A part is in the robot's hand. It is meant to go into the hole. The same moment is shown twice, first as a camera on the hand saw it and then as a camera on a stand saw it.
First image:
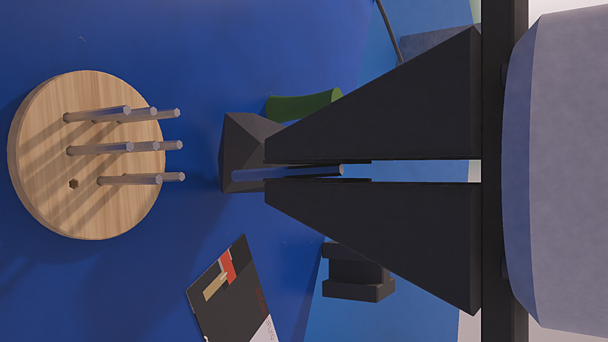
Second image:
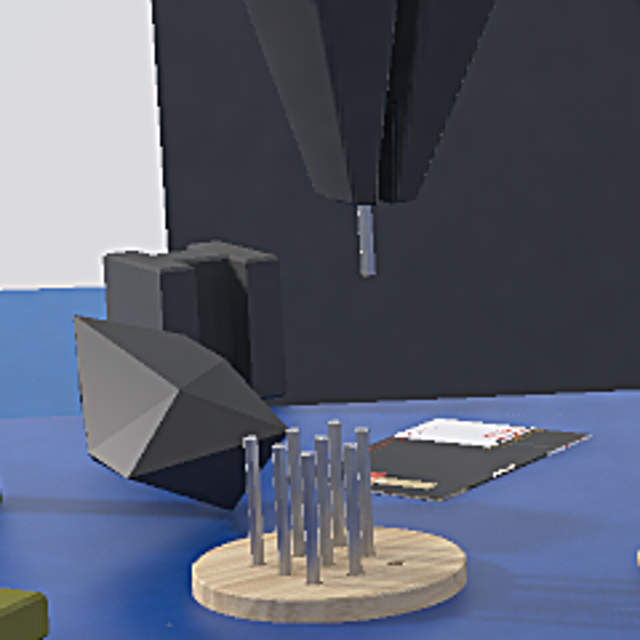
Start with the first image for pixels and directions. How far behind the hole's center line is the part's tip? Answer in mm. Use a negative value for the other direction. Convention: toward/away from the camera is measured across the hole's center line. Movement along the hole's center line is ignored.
+4.5

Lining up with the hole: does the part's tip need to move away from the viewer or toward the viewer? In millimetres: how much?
4.5 mm toward

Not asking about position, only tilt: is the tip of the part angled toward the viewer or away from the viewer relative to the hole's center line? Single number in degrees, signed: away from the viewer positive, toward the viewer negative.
0

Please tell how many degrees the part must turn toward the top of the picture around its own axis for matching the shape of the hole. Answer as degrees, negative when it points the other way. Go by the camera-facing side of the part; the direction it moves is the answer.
-5

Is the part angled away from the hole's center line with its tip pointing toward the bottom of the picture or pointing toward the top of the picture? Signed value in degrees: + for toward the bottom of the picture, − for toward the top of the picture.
+2

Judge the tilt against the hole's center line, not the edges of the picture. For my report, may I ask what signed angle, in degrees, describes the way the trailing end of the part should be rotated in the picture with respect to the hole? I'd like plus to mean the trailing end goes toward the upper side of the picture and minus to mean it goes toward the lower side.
-2°
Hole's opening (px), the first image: [73, 183]
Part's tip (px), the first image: [233, 176]
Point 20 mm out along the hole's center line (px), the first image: [110, 183]
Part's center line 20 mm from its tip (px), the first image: [290, 172]
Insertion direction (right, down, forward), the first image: [-0.88, 0.03, 0.48]
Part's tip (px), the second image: [368, 274]
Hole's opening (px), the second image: [396, 563]
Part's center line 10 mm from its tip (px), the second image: [365, 232]
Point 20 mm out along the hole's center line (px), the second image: [392, 483]
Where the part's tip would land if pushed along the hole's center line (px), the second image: [381, 560]
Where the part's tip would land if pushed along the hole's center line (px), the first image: [84, 180]

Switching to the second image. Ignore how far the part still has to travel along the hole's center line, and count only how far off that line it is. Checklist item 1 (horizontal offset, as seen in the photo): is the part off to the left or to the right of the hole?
Left

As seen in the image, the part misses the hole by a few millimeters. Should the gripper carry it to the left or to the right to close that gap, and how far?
To the right, 3.5 mm
